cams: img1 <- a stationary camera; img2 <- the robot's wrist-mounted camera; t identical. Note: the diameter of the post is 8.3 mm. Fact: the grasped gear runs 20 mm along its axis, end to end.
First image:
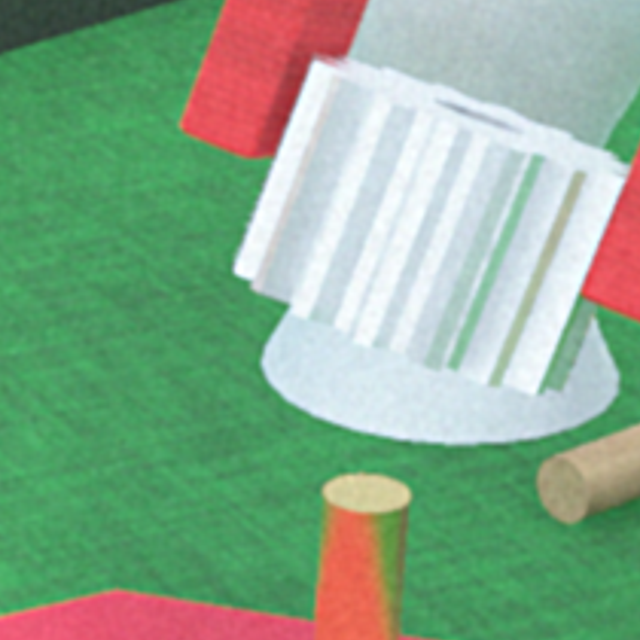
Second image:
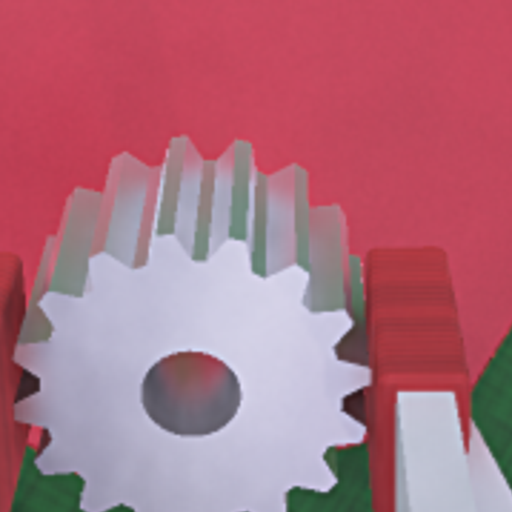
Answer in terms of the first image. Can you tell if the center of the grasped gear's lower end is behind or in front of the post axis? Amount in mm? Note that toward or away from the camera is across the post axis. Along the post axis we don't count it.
in front, 7 mm
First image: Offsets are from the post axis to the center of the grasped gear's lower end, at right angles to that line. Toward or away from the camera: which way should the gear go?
Away from the camera
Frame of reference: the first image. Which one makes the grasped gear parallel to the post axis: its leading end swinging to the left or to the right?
right
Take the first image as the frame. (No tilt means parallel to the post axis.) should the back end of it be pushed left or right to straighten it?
left
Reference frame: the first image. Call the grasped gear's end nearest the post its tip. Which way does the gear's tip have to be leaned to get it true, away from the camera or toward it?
Away
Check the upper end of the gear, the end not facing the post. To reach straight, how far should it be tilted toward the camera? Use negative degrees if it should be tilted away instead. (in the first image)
13°
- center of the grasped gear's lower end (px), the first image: (396, 324)
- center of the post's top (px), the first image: (366, 493)
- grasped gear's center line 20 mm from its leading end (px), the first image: (478, 119)
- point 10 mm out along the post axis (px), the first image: (373, 398)
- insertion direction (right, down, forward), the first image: [0.01, 0.90, 0.43]
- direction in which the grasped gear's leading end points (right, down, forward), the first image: [-0.32, 0.91, 0.26]
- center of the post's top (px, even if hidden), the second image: (209, 292)
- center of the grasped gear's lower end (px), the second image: (202, 281)
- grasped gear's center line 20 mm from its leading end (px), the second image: (191, 392)
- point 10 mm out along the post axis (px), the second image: (224, 311)
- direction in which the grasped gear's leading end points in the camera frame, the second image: [0.00, -0.37, 0.93]
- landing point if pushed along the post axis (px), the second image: (173, 244)
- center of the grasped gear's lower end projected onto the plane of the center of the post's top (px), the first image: (382, 525)
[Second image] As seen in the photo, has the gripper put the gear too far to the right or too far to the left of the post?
It has put it too far to the left.
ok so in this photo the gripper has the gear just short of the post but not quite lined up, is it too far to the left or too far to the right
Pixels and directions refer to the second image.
too far to the left
